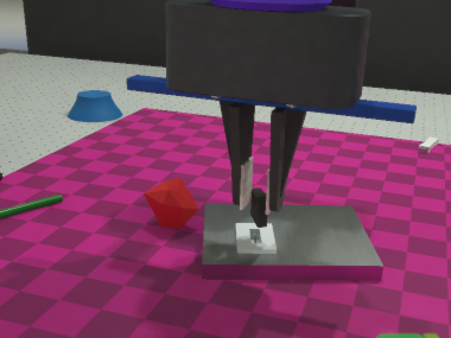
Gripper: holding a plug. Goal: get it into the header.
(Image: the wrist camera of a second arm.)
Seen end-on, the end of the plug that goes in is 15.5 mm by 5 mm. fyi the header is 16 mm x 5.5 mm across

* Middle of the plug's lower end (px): (258, 220)
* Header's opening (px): (255, 235)
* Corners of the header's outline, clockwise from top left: (249, 228), (259, 228), (261, 243), (250, 242)
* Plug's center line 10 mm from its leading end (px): (259, 202)
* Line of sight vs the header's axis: 63°
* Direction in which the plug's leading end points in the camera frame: [-0.04, 0.93, 0.37]
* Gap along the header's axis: 10.7 mm
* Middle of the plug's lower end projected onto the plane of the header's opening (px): (257, 239)

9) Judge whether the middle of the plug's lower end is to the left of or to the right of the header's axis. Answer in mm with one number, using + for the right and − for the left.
1.2

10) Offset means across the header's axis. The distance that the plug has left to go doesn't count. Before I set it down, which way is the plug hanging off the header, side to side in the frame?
Right

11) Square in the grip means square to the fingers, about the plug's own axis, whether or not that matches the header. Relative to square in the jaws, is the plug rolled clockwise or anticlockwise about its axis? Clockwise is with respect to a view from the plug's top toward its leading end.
Anticlockwise

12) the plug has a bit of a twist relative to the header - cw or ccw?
ccw

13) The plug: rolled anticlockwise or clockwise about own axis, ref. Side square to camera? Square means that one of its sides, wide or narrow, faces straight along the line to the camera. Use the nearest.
Anticlockwise

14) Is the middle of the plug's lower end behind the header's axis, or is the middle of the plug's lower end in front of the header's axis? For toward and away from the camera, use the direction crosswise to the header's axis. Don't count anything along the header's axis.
In front

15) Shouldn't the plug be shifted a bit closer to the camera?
No
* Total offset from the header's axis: 4.7 mm
